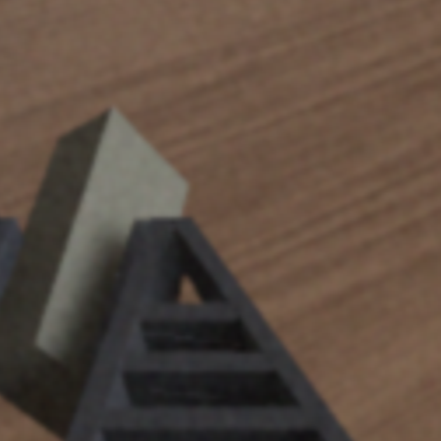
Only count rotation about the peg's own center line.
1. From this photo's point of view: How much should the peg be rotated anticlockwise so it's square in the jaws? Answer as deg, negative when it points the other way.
-30

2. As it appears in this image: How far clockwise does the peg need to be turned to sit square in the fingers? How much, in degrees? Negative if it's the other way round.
30

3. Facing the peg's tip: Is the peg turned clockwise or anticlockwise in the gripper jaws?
clockwise

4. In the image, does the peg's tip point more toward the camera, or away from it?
away
